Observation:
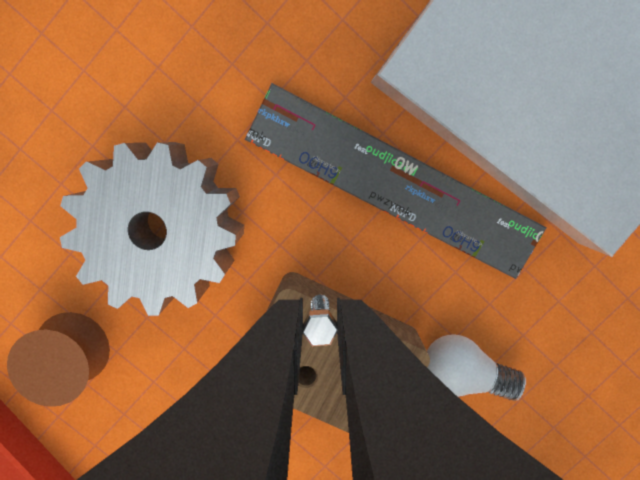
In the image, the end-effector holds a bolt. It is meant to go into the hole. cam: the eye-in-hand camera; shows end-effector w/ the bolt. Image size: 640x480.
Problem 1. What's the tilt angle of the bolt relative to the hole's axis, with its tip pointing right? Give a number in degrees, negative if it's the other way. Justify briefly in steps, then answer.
Tip at (320, 302)
20 mm back along its center line: (320, 322)
If it were straight, that would be at (320, 322)
The difference has a component of 0.0 px right
At about 3.33 px/mm, that's 0.0 / 3.33 = 0.0 mm
Its back end leans asin(0.0 / 20) = 0° that way
Answer: 0
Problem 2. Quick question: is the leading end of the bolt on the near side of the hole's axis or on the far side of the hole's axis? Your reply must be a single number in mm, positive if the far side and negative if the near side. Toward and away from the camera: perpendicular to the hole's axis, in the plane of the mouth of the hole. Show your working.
Tip at (320, 302), hole at (305, 376)
Gap along the axis ≈ 3.3 mm
Pushed straight in, it lands at (320, 299)
Its miss has a component of 77.1 px to the near side
Scale that way ≈ 2.74 px/mm
Offset = 77.1 / 2.74 = 28.1 mm
Answer: -28.1
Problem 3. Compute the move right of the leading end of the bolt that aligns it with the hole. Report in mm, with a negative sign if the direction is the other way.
-4.0
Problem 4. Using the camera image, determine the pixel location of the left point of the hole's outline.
(295, 376)
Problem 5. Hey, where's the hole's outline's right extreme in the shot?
(316, 376)
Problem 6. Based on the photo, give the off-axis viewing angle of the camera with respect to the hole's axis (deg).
25°
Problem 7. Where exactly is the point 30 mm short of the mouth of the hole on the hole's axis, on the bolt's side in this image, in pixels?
(303, 419)
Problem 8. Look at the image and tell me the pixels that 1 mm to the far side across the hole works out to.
2.7
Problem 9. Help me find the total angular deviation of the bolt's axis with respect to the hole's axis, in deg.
0°
